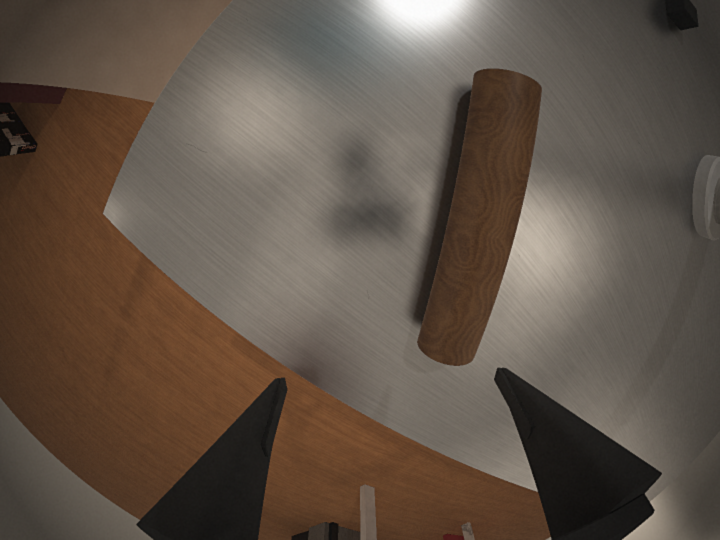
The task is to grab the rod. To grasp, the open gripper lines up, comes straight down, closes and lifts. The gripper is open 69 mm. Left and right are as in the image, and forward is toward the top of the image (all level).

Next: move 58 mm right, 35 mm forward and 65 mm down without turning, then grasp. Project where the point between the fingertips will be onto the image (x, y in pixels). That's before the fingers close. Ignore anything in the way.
(495, 231)

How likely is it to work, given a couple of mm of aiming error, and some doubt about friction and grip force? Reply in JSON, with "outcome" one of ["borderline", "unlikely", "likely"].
{"outcome": "unlikely"}

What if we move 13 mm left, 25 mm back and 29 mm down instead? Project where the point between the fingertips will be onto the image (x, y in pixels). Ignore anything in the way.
(354, 382)

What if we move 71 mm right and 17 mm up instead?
(598, 390)

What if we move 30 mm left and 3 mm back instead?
(301, 389)

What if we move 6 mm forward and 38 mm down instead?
(385, 311)

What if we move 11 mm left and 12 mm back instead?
(360, 409)

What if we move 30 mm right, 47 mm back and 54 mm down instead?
(432, 380)

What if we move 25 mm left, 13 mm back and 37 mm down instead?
(328, 349)

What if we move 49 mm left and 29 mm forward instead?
(226, 299)
